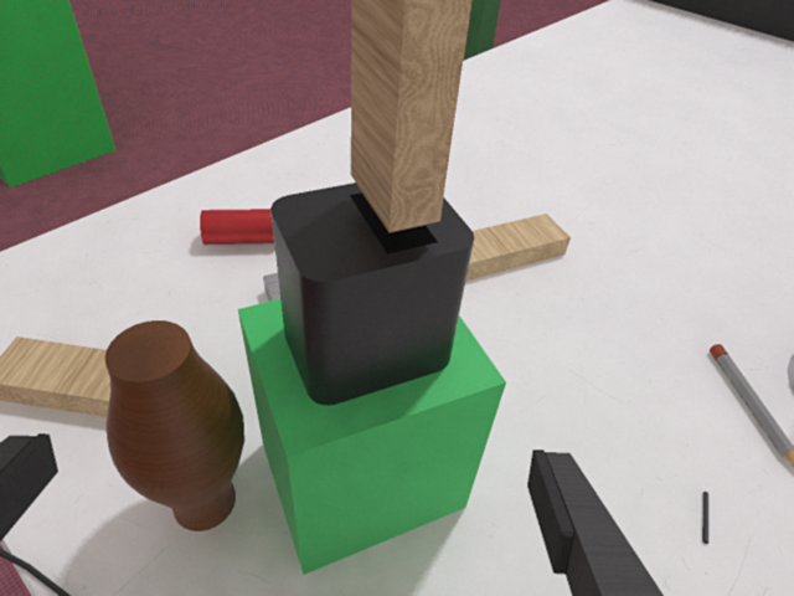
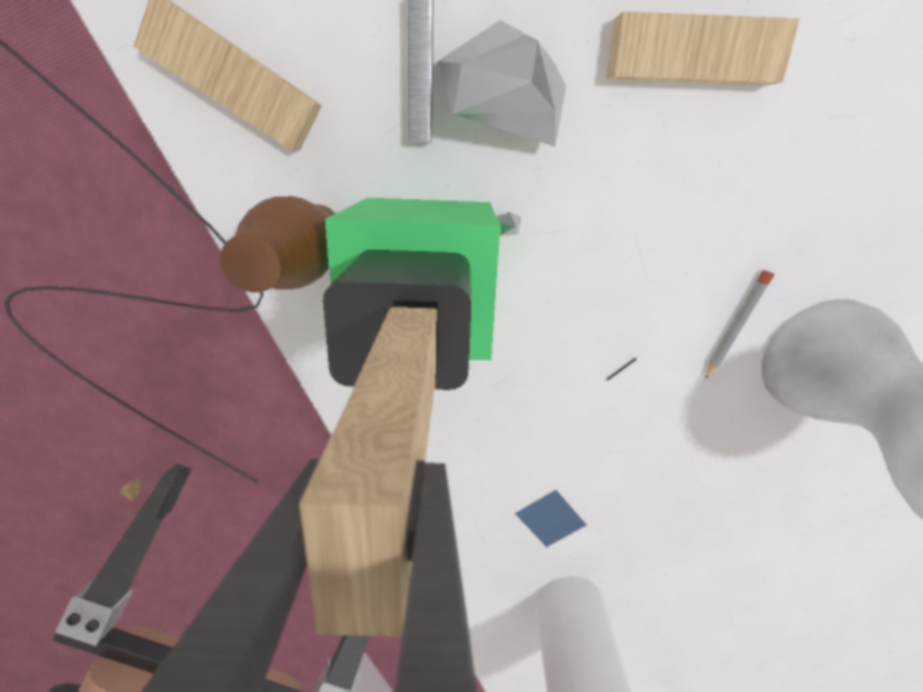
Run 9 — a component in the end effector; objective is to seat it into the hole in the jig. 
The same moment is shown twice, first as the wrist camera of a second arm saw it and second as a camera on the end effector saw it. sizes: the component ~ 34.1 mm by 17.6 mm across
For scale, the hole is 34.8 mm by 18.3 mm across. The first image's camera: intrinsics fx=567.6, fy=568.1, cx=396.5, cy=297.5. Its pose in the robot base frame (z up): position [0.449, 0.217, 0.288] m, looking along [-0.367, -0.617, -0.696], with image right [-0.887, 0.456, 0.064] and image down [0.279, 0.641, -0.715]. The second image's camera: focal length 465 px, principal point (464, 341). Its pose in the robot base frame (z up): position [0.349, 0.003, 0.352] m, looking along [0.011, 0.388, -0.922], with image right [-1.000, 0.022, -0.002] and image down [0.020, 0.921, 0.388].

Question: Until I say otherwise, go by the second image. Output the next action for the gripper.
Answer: It's lined up and straight, so guide it straight in.

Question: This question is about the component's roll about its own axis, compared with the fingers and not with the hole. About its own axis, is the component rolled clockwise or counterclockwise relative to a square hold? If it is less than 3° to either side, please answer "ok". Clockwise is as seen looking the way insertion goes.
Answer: ok

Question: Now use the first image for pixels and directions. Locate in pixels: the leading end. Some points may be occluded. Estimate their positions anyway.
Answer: (393, 197)

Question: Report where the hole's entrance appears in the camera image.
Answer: (391, 217)

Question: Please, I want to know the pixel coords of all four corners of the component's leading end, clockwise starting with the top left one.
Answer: (350, 174), (396, 166), (440, 221), (389, 232)

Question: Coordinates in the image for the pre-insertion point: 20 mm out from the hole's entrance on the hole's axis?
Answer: (395, 166)

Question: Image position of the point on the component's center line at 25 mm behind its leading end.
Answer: (398, 127)

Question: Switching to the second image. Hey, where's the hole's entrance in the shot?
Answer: (415, 340)

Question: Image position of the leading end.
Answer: (413, 348)

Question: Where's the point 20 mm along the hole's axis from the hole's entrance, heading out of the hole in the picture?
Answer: (410, 360)

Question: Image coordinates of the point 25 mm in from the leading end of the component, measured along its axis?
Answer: (406, 376)

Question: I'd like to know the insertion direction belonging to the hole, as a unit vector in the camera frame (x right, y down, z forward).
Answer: [0.00, -0.39, 0.92]

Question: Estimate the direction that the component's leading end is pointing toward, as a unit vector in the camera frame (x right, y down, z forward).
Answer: [0.00, -0.39, 0.92]

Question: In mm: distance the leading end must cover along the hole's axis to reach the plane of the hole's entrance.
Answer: 8.4 mm

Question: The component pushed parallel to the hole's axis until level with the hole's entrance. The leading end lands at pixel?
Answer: (415, 340)

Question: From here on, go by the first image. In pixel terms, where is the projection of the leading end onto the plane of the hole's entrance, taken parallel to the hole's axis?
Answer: (391, 217)

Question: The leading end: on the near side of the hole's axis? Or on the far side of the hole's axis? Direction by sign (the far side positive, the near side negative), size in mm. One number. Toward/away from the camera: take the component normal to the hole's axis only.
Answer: 0.0
